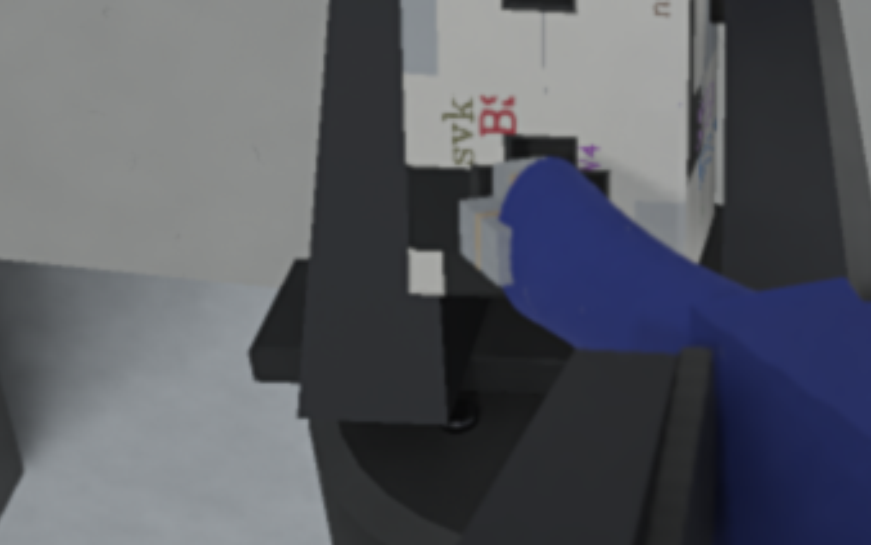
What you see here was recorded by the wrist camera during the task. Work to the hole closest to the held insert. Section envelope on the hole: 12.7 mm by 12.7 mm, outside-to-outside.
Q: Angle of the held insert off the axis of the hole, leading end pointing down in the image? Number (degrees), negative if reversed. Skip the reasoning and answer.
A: -0.4
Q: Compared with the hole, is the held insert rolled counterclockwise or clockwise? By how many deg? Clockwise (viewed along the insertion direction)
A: 0.0°
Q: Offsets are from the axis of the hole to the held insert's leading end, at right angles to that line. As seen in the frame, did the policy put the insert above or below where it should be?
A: Above
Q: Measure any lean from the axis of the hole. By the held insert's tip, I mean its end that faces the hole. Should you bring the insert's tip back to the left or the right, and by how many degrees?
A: The right, 32.6°
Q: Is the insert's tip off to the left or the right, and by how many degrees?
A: The left, 32.6°
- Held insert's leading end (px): (518, 217)
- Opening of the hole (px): (540, 202)
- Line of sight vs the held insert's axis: 26.6°
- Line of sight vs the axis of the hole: 21.6°
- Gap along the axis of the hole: 10.4 mm
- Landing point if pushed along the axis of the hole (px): (540, 184)
